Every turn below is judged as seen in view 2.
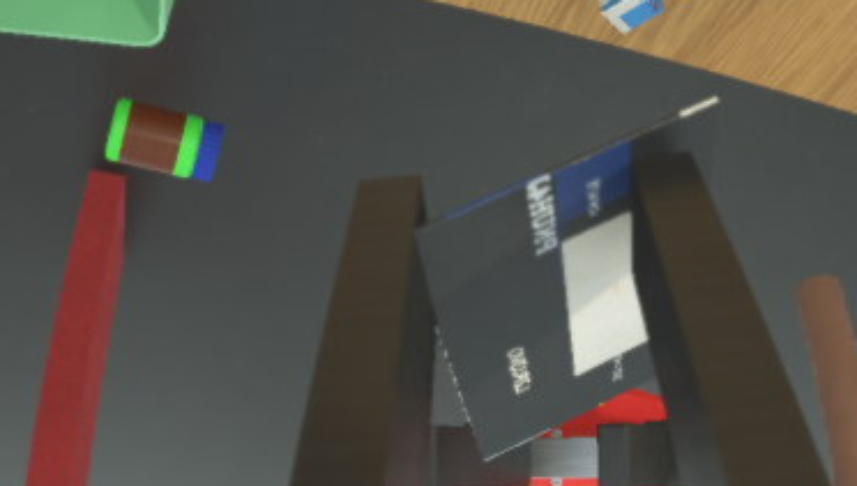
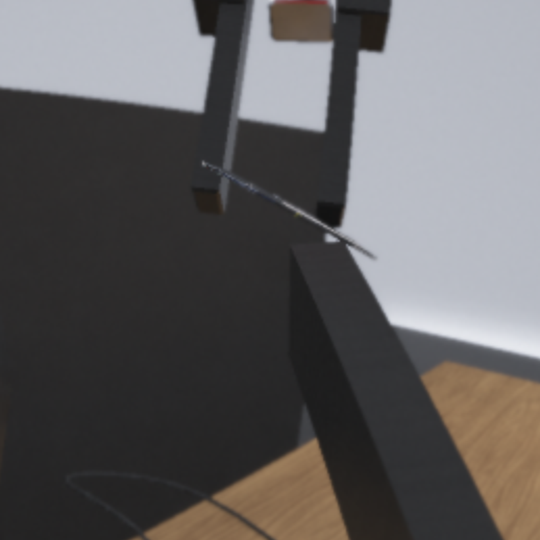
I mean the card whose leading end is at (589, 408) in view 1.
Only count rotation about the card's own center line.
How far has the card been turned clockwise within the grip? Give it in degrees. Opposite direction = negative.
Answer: +22
